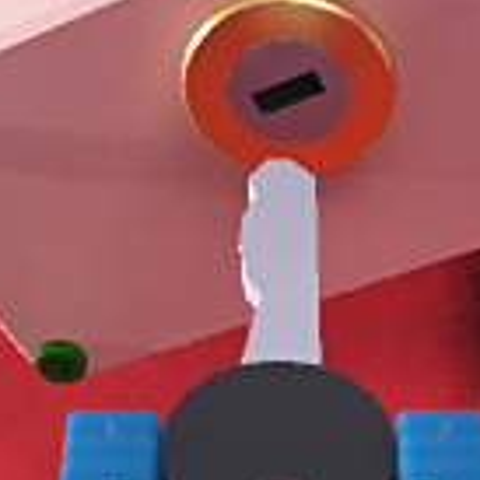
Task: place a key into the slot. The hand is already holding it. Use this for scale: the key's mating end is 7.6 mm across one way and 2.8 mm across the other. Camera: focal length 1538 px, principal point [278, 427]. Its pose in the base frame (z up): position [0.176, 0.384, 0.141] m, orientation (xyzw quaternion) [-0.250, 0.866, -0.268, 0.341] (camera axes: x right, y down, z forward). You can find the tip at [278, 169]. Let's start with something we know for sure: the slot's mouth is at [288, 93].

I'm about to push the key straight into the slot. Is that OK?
No. Tilt the key's back end 4.8° left, pivoting on its tip. Twist it 27.3° counterclockwise, as seen from its back end. Then push it straight in.

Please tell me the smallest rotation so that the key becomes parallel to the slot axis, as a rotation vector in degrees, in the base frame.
[3, 2, -3]

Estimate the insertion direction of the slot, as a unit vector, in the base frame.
[0.62, -0.78, 0.00]

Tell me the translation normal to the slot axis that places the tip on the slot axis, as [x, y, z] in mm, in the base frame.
[0.0, 0.0, 0.0]

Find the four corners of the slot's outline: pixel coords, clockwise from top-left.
[249, 94], [314, 69], [327, 91], [262, 116]

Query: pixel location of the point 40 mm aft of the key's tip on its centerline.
[278, 466]

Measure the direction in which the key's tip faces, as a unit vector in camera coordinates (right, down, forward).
[0.00, -0.75, 0.66]

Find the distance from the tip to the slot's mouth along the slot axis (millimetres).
13.7 mm

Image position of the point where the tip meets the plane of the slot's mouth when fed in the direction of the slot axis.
[288, 92]

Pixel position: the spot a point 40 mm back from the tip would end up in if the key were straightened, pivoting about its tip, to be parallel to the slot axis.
[240, 456]
